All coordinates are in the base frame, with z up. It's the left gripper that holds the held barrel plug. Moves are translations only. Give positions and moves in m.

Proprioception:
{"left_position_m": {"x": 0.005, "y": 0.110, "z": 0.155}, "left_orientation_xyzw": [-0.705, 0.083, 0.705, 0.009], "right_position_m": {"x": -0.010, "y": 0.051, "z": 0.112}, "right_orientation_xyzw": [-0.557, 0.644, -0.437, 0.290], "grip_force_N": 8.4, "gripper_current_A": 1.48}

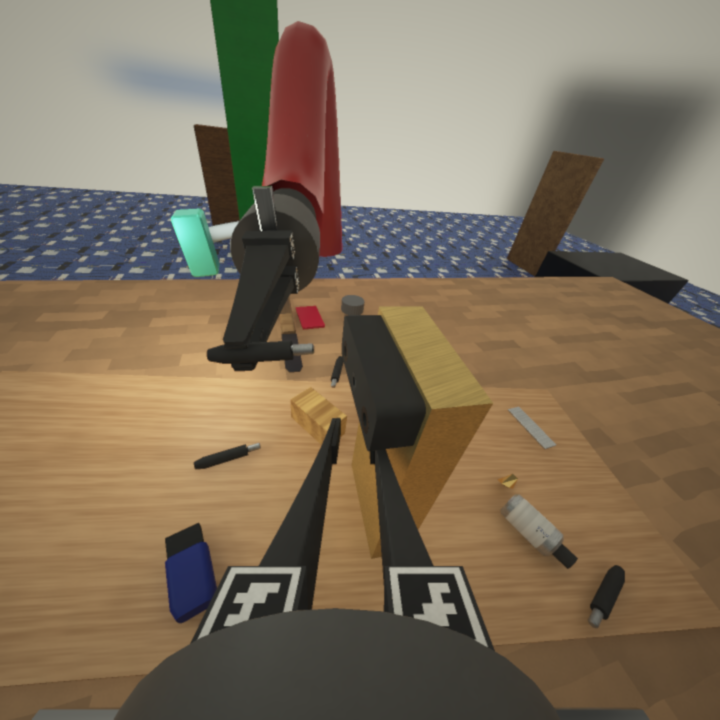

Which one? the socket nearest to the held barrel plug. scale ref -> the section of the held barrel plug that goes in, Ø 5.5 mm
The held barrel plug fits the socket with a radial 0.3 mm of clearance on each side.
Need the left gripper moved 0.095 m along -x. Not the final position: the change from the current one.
{"x": -0.095, "y": 0.000, "z": 0.000}
